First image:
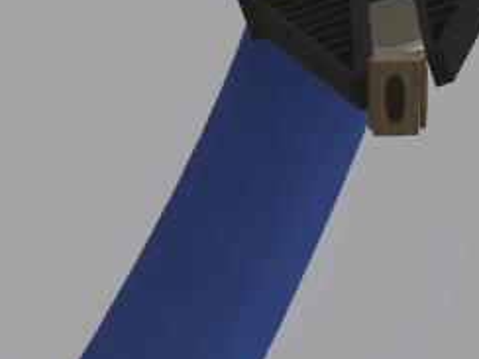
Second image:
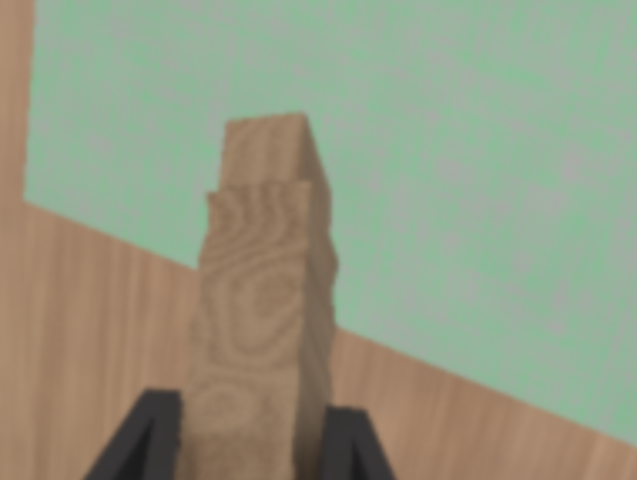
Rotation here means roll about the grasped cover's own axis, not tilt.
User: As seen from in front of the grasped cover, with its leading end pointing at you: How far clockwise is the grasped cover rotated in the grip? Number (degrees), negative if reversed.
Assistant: 17.0
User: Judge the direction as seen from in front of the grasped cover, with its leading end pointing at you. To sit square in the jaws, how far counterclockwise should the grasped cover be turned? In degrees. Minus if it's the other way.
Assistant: 17.0
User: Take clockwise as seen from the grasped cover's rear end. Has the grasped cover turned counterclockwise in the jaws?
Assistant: yes
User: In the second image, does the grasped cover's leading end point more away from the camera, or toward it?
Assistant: away
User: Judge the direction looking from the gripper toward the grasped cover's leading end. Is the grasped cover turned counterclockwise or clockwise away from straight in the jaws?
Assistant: counterclockwise
